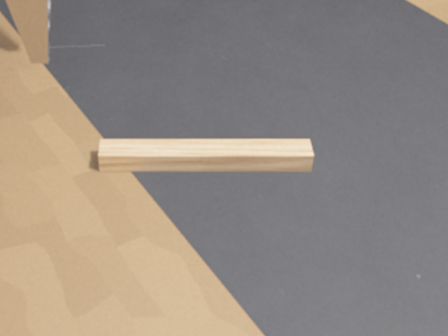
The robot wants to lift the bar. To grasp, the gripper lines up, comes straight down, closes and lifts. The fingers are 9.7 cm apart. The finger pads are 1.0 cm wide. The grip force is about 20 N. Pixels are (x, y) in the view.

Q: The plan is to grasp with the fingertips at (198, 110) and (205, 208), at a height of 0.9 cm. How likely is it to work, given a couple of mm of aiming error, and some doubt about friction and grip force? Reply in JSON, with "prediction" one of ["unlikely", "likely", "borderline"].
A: {"prediction": "borderline"}
